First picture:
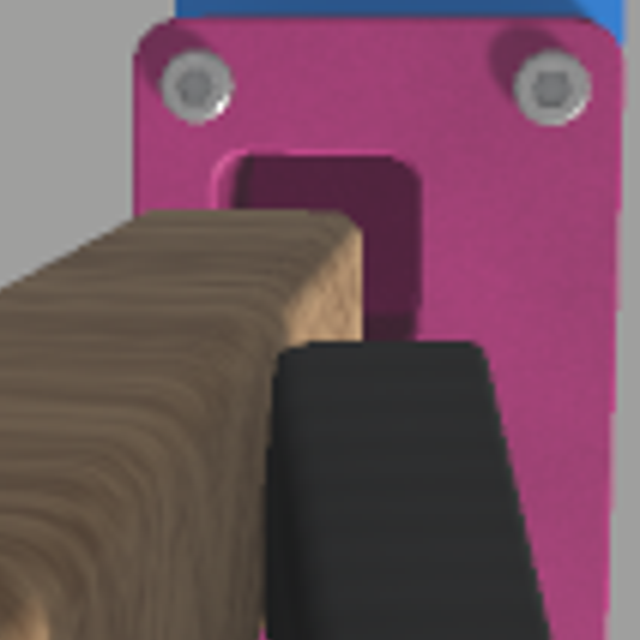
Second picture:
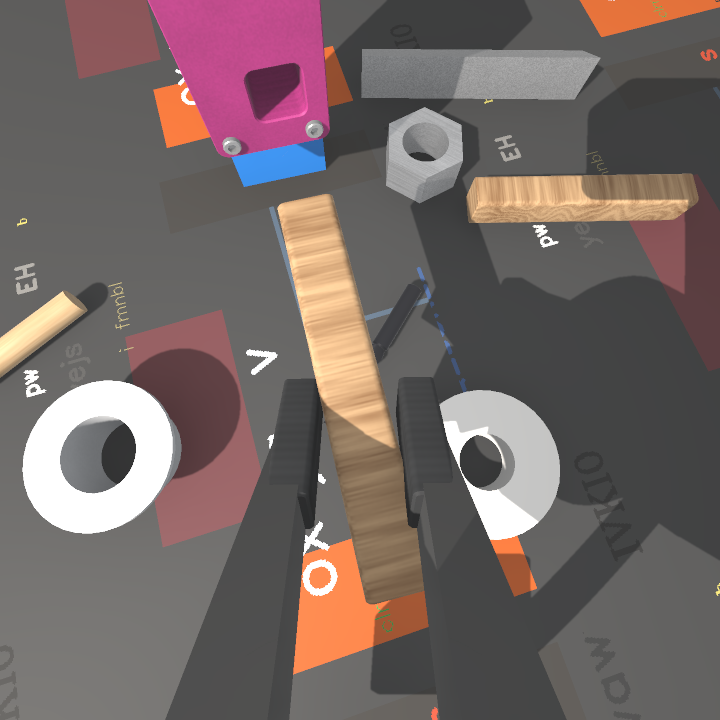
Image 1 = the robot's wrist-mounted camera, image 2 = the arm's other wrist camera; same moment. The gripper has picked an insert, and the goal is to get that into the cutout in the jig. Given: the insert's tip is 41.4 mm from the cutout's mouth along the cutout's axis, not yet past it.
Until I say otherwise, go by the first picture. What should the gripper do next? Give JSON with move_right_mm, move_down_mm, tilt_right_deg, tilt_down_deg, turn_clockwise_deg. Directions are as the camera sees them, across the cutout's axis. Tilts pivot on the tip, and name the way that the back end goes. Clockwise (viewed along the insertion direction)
{"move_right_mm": 0.2, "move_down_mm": 0.1, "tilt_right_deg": 0, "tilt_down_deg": 0, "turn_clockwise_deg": 0}
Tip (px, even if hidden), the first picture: [244, 323]
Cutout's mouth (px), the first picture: [314, 253]
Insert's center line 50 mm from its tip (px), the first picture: [87, 491]
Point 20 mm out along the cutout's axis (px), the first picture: [286, 284]
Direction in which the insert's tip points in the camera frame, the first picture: [0.24, -0.12, 0.96]
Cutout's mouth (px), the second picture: [277, 95]
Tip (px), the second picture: [307, 214]
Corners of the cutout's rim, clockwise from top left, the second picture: [243, 74], [300, 62], [307, 113], [257, 123]
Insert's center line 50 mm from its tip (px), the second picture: [350, 389]
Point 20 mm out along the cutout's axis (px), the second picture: [291, 150]
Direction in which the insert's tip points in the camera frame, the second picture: [-0.24, -0.95, 0.22]
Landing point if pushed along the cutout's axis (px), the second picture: [278, 95]
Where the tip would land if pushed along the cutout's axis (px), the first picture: [311, 251]
